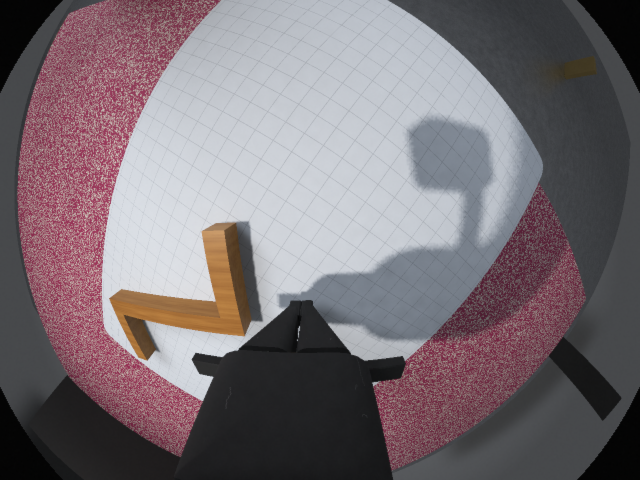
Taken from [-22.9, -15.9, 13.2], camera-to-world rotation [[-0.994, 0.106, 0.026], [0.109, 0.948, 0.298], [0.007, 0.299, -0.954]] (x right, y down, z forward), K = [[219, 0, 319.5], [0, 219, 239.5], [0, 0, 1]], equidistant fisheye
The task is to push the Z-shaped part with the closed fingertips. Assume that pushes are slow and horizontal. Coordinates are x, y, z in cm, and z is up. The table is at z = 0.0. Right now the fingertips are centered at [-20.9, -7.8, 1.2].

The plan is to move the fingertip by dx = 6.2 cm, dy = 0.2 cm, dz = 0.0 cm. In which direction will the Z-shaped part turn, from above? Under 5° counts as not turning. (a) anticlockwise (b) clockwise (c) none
c

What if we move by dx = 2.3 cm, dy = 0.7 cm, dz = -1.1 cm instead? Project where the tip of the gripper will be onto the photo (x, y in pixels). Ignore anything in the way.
[273, 307]

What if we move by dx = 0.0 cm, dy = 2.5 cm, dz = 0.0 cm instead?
[307, 333]

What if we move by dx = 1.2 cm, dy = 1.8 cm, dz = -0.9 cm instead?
[290, 319]

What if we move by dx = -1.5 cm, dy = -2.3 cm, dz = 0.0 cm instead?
[321, 271]

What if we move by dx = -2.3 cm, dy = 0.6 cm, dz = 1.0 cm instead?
[339, 318]
